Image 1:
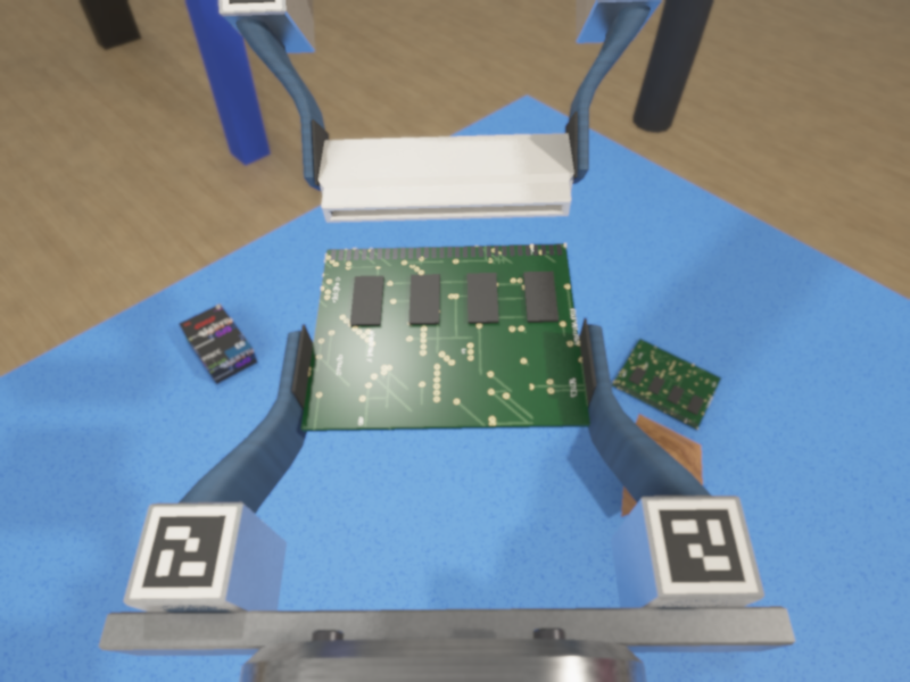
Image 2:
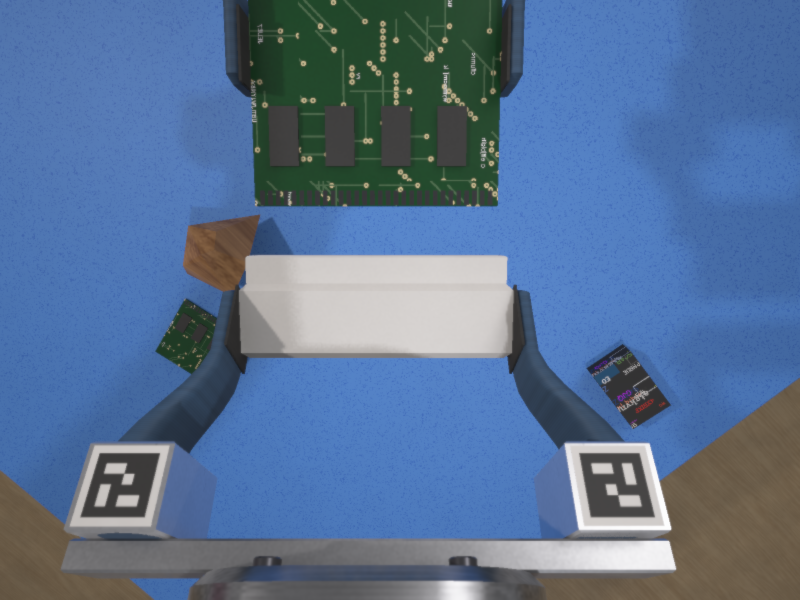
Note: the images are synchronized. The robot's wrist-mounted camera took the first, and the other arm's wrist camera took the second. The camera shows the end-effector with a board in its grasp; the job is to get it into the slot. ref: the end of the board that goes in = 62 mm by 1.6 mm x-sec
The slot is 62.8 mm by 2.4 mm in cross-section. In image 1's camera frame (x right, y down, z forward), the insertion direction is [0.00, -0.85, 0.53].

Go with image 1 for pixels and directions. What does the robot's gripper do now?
It's lined up and straight, so slide it straight in.
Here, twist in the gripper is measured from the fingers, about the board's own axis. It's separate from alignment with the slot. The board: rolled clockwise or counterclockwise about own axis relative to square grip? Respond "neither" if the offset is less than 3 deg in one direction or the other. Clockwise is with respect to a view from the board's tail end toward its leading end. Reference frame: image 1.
neither
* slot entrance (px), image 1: (446, 212)
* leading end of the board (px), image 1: (445, 247)
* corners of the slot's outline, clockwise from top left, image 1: (330, 212), (562, 205), (561, 212), (332, 218)
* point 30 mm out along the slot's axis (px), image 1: (445, 302)
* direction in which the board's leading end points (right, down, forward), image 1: [0.00, -0.85, 0.53]
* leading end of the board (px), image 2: (376, 206)
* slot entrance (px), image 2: (376, 255)
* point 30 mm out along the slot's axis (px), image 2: (376, 136)
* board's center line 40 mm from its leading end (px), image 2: (375, 42)
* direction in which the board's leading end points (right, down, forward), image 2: [0.00, 0.99, 0.12]
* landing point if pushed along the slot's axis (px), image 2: (376, 255)
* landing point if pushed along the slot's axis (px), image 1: (446, 212)
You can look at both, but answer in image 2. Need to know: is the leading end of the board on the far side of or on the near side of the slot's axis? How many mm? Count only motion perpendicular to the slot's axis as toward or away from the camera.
0.0 mm
